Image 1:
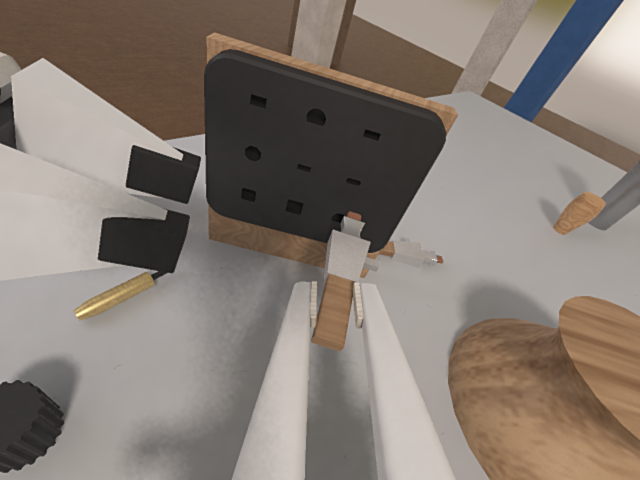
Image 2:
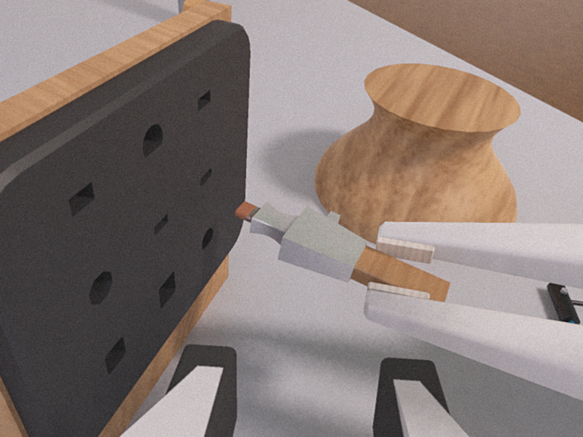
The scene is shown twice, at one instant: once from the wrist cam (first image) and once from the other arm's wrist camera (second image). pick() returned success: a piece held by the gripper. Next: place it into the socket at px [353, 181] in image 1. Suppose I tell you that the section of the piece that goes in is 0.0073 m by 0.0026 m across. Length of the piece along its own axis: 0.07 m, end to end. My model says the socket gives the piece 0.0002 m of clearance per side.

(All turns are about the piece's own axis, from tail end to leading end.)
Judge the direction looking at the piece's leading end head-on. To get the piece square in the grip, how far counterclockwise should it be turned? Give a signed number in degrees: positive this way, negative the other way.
-12
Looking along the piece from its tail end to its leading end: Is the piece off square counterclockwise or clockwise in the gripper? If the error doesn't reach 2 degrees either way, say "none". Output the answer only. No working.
Clockwise
